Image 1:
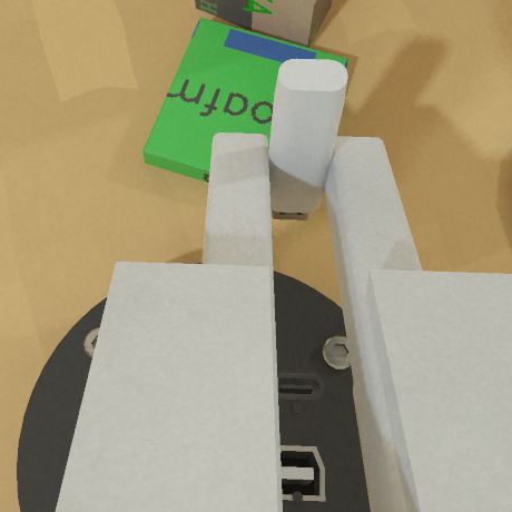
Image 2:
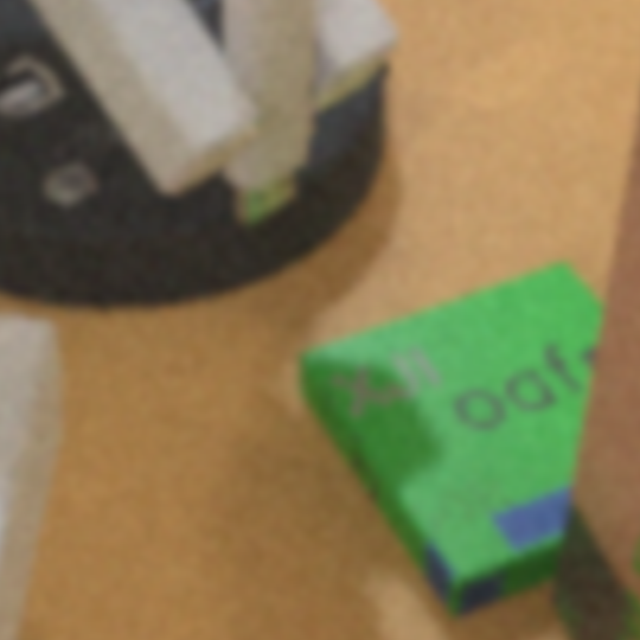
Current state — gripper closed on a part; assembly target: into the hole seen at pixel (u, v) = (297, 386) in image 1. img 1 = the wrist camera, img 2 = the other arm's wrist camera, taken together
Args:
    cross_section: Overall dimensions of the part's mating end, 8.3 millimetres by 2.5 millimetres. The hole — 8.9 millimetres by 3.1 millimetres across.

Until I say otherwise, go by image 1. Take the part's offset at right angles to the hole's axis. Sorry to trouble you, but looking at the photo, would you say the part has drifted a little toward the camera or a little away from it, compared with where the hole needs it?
away

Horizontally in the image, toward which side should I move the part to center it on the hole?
The right.

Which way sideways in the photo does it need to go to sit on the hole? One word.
right

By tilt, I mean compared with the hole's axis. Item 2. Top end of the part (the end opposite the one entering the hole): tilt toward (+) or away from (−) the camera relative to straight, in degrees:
-3°

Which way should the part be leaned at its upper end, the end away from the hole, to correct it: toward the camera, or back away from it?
Toward the camera
